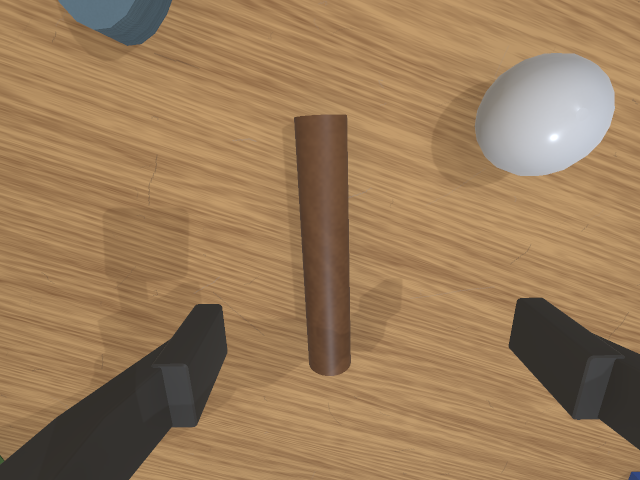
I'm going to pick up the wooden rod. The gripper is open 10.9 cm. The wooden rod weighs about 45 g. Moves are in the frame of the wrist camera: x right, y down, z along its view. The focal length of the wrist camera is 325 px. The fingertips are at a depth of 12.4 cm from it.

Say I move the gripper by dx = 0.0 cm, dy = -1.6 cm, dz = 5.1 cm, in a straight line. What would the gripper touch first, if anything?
Nothing

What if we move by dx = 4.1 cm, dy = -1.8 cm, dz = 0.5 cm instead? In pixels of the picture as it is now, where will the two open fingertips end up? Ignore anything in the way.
[333, 281] and [608, 276]

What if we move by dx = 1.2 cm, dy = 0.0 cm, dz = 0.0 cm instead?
[256, 329] and [542, 323]

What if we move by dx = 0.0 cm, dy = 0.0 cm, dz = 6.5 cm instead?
[257, 298] and [445, 294]

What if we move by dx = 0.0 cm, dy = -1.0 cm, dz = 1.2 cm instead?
[233, 297] and [495, 292]
